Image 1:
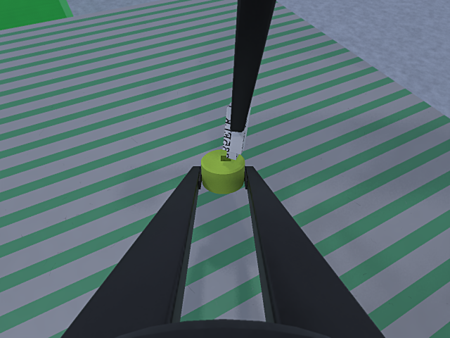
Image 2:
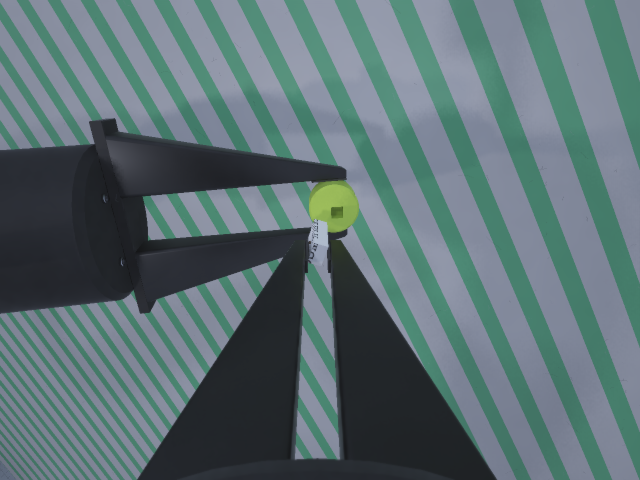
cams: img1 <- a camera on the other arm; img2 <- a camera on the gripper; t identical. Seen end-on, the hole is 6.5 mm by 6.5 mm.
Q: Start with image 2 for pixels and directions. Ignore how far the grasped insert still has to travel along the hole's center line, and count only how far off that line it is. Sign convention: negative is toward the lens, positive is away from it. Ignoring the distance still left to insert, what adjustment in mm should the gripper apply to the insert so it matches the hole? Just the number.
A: -2.5
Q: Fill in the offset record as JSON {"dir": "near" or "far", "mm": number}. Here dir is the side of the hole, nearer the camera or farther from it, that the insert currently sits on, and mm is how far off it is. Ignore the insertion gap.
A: {"dir": "far", "mm": 2.5}
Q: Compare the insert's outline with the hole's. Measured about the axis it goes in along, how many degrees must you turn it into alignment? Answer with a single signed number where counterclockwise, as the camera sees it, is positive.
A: +20 degrees
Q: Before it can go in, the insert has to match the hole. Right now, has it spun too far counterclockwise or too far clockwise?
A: clockwise
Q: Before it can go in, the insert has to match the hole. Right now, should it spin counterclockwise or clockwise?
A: counterclockwise
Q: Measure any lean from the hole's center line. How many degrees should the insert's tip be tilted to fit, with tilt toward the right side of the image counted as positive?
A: -2°
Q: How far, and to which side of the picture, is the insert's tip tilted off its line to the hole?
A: 2° to the right
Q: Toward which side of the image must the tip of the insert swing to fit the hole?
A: Left
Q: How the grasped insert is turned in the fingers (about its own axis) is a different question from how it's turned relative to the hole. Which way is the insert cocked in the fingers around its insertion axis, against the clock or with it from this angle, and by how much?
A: With the clock, 17°
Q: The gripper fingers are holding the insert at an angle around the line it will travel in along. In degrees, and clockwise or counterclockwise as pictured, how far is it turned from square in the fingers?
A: 17 degrees, clockwise
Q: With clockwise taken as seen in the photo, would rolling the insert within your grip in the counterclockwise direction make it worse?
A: No
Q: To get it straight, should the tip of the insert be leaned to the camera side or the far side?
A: Lean it 5° to the far side.
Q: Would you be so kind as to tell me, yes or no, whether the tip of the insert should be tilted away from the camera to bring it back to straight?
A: Yes
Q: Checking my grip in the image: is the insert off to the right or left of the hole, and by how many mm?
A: Left, 11.2 mm
